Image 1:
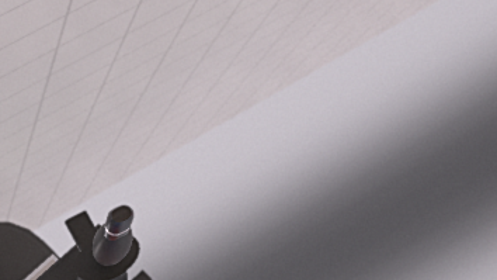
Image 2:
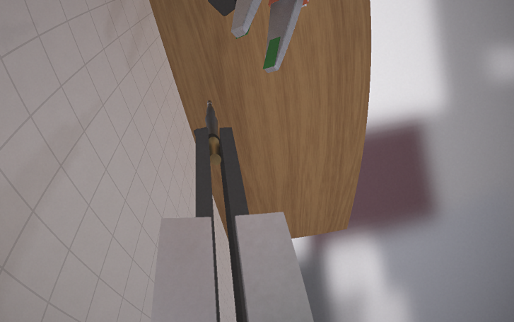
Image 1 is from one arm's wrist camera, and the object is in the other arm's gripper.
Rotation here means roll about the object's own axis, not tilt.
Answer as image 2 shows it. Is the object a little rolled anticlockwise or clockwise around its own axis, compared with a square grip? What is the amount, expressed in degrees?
15° anticlockwise
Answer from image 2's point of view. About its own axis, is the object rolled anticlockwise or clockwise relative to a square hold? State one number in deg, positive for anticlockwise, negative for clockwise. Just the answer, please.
15
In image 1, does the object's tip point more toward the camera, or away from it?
Toward
